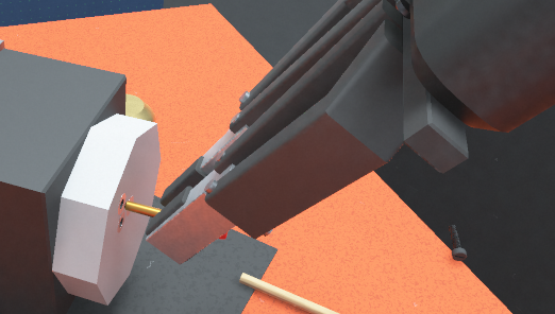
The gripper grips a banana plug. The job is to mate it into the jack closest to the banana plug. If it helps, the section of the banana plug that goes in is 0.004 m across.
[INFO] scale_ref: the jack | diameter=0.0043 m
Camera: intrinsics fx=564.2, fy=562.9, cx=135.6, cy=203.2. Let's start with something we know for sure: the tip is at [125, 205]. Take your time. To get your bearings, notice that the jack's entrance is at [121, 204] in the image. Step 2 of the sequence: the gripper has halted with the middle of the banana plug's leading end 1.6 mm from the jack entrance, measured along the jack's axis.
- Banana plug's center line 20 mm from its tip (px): [173, 217]
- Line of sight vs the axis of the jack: 76.2°
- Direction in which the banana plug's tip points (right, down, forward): [-0.95, -0.25, 0.21]
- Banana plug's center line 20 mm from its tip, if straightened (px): [173, 218]
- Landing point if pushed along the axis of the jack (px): [121, 204]
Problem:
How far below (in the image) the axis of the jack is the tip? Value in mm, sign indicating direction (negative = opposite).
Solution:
0.0
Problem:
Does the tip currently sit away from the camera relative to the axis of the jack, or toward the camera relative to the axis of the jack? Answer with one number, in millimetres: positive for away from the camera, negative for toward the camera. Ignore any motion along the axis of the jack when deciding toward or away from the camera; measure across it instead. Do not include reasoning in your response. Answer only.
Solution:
0.0
